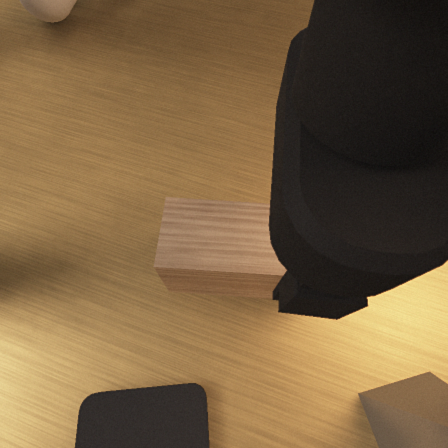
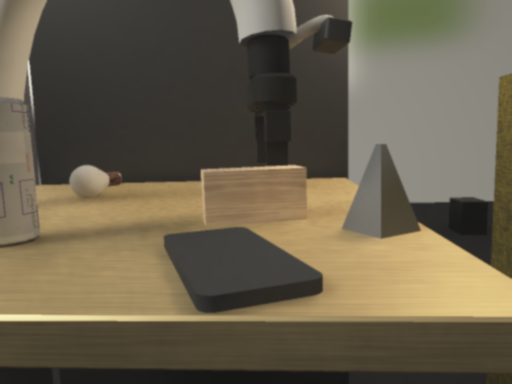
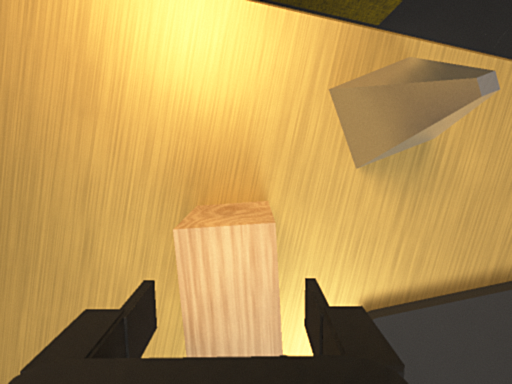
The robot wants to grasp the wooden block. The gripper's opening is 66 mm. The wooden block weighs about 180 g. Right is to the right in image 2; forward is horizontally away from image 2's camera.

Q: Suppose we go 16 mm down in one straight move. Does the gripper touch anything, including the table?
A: No
